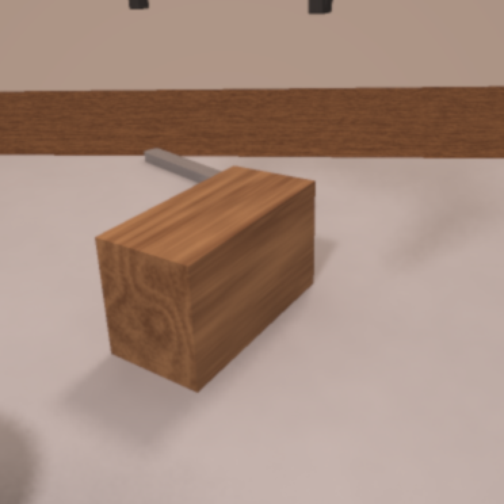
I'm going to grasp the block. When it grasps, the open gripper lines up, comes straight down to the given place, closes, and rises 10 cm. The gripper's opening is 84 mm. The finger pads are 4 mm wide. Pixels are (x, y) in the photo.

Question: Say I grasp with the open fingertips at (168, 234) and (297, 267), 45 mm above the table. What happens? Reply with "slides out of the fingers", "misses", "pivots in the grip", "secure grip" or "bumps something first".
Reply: secure grip
